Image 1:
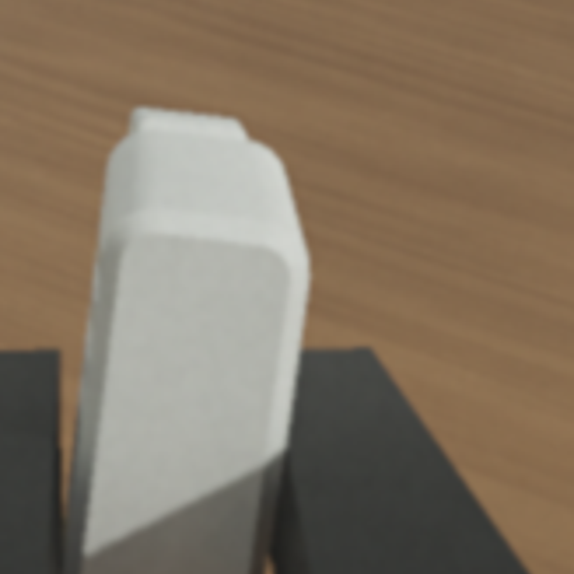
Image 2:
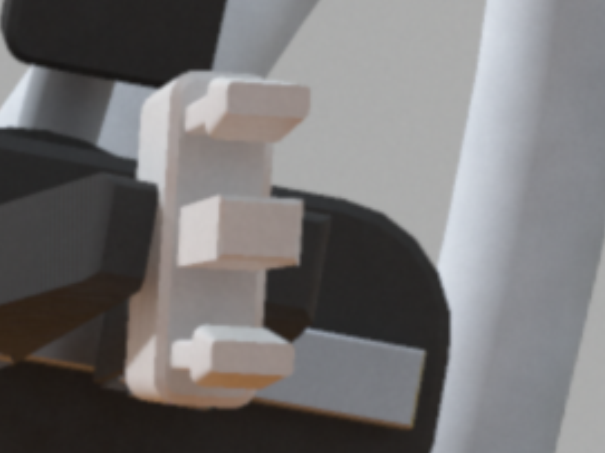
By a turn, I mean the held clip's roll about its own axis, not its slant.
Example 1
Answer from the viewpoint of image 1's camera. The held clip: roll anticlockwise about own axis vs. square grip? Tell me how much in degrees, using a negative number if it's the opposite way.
-7
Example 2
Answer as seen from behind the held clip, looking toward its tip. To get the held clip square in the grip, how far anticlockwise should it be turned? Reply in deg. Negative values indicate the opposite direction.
7
